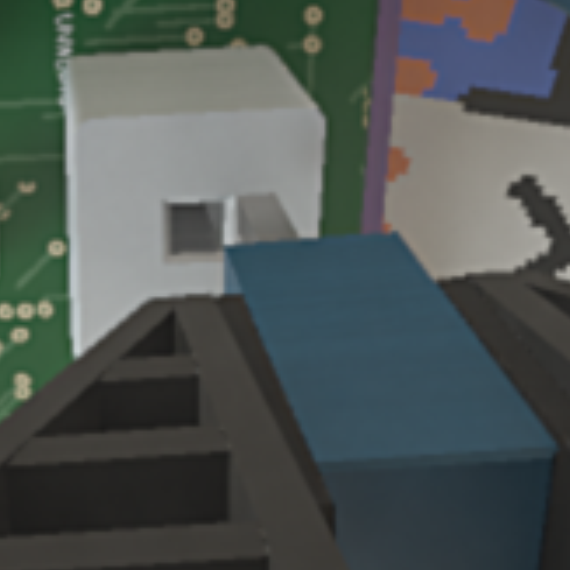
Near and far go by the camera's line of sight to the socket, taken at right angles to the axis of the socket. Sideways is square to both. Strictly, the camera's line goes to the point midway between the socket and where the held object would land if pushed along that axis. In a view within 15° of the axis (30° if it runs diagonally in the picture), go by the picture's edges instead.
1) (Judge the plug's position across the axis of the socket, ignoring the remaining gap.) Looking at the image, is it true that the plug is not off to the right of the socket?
No
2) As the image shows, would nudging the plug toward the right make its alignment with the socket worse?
Yes
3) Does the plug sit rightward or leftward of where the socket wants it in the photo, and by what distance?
Rightward, 4.0 mm
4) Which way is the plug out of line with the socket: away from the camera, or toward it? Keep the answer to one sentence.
It is out of line toward the camera.
